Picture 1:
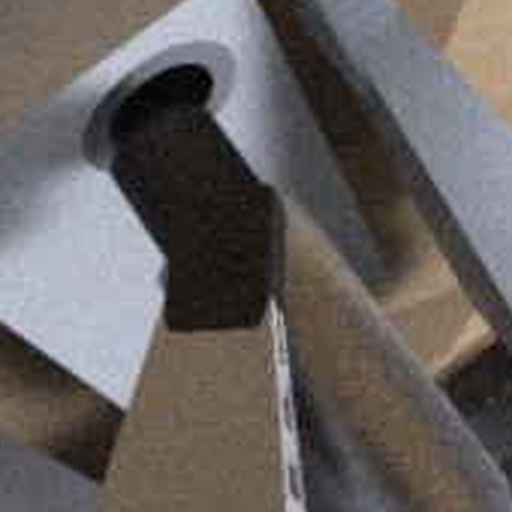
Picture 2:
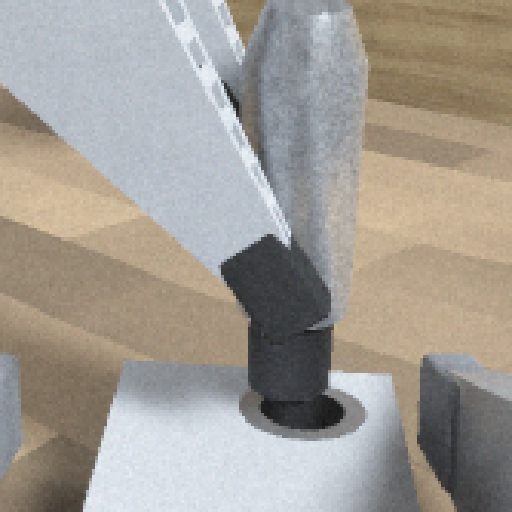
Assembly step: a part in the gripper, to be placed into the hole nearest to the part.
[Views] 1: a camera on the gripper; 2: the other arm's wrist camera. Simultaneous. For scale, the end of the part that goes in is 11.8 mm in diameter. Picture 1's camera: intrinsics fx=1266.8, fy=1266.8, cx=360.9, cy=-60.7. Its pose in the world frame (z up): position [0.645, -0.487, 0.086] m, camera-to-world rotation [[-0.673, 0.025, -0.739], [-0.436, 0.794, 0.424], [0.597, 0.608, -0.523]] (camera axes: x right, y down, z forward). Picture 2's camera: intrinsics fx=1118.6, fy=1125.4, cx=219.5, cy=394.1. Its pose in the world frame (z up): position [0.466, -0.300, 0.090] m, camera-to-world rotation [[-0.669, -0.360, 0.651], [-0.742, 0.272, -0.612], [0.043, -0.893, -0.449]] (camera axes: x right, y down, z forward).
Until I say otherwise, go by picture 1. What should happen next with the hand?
Swing the part's rear end 5 deg toward the viewer, pivoting on its tip. Move the part 2 mm to the right and 1 mm away from the viewer. Then push it straight in.
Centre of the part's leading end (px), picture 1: [152, 132]
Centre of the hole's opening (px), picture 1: [162, 108]
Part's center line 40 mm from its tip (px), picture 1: [387, 469]
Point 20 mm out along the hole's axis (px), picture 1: [269, 249]
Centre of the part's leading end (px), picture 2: [288, 389]
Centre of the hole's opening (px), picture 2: [302, 409]
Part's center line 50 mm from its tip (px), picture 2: [306, 36]
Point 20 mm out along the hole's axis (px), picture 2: [313, 278]
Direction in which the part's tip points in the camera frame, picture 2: [-0.01, 0.85, 0.53]
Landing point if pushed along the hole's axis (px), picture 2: [286, 404]
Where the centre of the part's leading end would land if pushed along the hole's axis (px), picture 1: [140, 116]
